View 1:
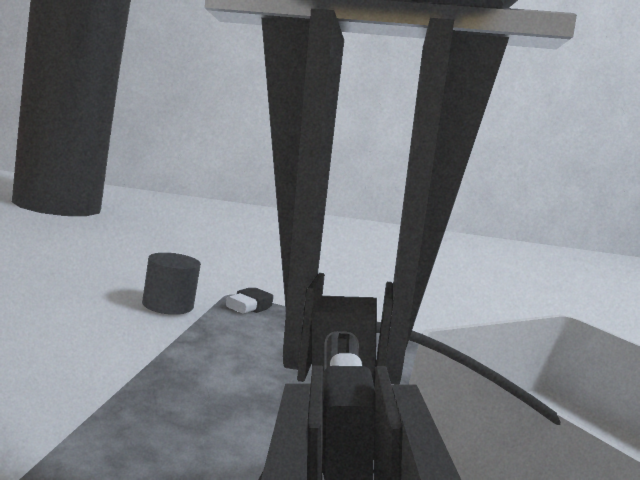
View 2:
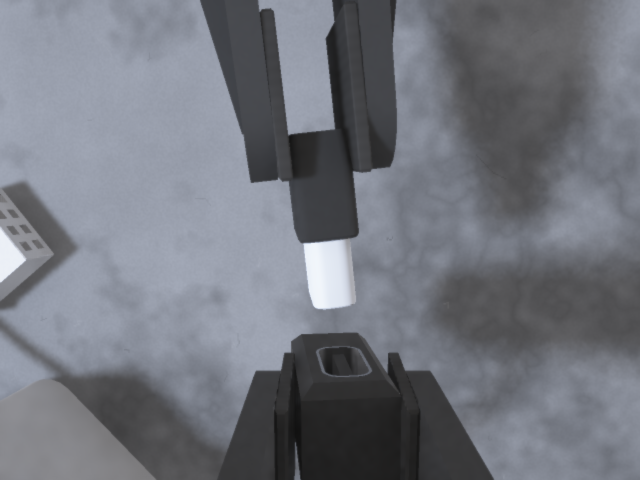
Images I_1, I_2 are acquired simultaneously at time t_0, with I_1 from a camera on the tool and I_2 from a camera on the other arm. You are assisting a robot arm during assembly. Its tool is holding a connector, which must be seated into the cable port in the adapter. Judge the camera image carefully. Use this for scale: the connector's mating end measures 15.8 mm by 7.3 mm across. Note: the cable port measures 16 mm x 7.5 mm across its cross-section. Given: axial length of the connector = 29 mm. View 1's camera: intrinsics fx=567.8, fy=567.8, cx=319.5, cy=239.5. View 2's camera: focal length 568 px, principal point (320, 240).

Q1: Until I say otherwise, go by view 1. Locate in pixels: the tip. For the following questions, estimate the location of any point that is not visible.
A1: (345, 385)
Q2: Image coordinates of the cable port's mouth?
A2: (341, 363)
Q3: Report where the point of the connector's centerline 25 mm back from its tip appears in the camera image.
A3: (349, 439)
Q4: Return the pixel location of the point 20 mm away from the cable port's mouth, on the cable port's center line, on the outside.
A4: (333, 399)
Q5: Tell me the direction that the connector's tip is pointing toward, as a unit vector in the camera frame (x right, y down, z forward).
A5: [0.02, -0.14, 0.99]
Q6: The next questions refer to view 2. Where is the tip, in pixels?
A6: (331, 296)
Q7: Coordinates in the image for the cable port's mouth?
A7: (342, 360)
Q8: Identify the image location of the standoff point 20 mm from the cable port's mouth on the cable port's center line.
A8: (342, 249)
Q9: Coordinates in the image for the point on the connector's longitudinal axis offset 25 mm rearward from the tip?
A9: (316, 155)
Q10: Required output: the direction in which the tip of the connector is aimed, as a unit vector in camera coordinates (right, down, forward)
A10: [0.11, 0.98, 0.15]
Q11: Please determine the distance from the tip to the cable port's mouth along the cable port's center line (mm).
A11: 11.5 mm
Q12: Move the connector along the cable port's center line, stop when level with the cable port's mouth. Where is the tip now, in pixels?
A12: (331, 360)
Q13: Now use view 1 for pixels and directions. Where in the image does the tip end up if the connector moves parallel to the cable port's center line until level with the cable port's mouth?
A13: (348, 366)
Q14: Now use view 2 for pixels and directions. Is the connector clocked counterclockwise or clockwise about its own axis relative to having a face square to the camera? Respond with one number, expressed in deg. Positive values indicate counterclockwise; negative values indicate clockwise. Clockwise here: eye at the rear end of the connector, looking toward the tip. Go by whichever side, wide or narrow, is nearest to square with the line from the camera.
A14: 5
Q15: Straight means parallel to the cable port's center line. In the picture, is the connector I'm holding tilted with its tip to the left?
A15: No
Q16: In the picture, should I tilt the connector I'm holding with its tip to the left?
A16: Yes
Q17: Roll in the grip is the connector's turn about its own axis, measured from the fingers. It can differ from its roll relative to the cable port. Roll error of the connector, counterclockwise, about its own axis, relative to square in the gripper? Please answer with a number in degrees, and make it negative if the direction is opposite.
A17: -1
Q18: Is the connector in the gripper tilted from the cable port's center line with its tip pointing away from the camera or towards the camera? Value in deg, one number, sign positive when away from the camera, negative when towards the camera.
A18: 3
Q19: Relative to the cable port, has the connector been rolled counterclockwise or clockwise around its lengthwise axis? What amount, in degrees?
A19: Clockwise, 1 deg
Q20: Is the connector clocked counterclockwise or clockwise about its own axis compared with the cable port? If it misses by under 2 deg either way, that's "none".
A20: none
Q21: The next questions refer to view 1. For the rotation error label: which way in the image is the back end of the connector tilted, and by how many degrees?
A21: Right, 6°
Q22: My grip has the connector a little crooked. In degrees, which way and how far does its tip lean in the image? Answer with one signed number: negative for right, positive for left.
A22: 6°
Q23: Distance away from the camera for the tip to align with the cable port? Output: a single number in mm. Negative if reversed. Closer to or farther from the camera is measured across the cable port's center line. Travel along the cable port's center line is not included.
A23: -0.3
